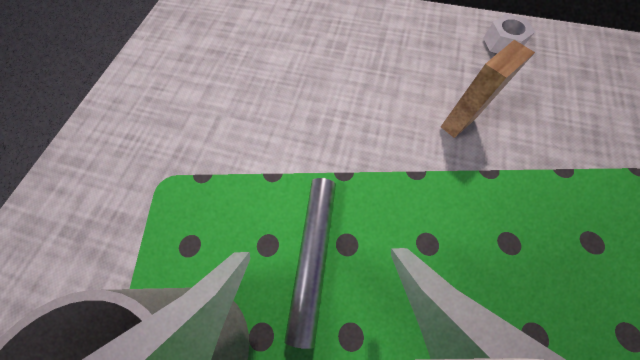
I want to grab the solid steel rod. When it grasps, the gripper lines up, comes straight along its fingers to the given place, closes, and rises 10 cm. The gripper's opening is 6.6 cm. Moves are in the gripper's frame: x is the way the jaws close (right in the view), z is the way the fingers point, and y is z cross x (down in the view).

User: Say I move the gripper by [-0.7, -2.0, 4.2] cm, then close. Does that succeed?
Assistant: No

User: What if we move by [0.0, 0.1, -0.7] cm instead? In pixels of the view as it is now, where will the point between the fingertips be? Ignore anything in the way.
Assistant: [320, 262]

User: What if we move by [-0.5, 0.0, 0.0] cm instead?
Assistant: [309, 252]

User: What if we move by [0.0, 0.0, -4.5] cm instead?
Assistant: [318, 330]

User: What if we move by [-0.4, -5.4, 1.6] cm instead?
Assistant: [307, 134]

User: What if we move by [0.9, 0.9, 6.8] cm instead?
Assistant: [333, 217]

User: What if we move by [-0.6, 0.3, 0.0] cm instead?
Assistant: [307, 259]

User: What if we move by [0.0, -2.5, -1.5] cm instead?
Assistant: [317, 214]
